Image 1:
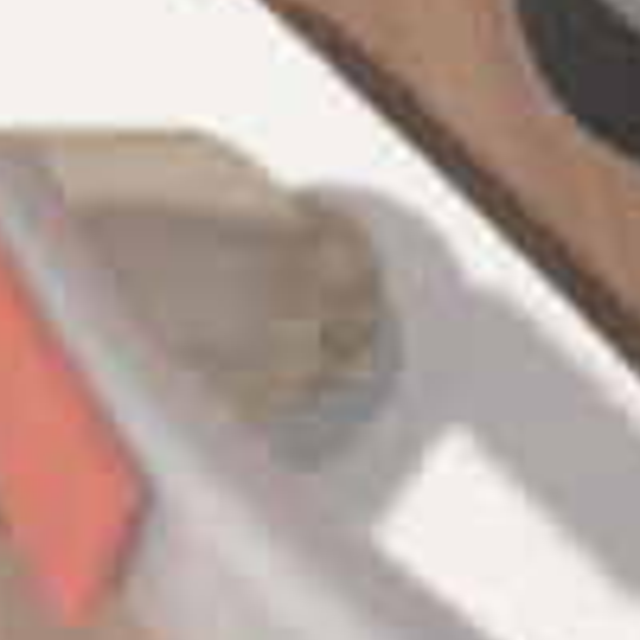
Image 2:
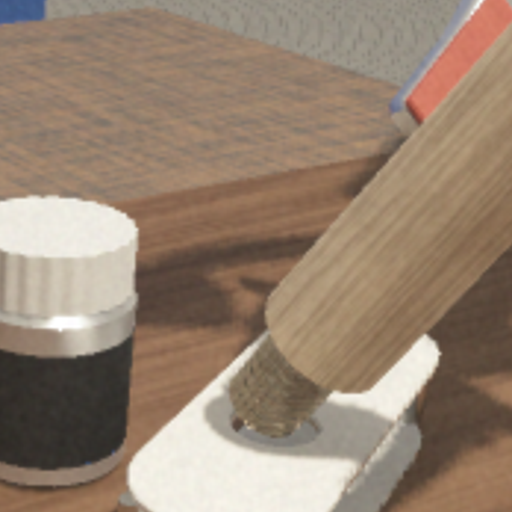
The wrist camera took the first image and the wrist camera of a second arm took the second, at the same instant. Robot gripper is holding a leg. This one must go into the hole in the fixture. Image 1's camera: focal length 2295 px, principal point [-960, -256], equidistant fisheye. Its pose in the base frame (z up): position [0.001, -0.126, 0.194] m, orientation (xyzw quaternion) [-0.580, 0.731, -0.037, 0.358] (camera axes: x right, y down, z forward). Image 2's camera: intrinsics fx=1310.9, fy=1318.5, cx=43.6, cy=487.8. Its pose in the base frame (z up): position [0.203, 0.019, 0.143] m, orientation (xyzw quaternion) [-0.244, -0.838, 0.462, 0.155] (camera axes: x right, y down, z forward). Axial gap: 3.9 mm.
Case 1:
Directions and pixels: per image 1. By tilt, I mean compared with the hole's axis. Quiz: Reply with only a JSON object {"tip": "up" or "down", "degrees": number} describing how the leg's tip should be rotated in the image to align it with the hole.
{"tip": "down", "degrees": 9}
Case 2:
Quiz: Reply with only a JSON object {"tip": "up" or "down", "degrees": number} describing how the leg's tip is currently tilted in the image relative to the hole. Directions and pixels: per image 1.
{"tip": "up", "degrees": 9}
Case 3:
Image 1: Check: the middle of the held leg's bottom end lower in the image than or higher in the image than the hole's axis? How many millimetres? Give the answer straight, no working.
higher, 2.7 mm
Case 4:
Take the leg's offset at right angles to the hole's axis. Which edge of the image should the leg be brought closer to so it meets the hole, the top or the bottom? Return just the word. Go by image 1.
bottom
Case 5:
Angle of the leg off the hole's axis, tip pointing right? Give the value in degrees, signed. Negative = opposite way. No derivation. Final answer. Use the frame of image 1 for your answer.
+30
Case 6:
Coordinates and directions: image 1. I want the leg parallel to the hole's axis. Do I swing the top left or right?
right
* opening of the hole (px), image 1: [287, 353]
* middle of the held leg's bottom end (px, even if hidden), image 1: [297, 300]
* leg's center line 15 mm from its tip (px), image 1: [199, 310]
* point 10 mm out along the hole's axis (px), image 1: [288, 318]
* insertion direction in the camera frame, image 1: [0.48, 0.47, 0.74]
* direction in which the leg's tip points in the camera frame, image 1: [0.84, 0.14, 0.52]
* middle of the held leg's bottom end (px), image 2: [262, 405]
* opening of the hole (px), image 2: [275, 423]
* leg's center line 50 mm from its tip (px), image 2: [426, 227]
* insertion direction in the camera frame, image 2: [-0.04, 0.85, 0.53]
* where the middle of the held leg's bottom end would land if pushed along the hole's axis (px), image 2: [260, 423]
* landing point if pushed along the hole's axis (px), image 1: [296, 314]
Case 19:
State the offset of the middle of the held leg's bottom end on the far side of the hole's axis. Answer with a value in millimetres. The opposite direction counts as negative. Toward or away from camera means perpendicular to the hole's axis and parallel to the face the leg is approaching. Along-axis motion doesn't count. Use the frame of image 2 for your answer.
-0.8
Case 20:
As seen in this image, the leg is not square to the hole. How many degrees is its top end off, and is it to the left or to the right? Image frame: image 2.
26 degrees, to the right
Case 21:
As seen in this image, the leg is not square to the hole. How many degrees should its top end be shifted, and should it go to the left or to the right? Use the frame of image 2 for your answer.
26 degrees, to the left
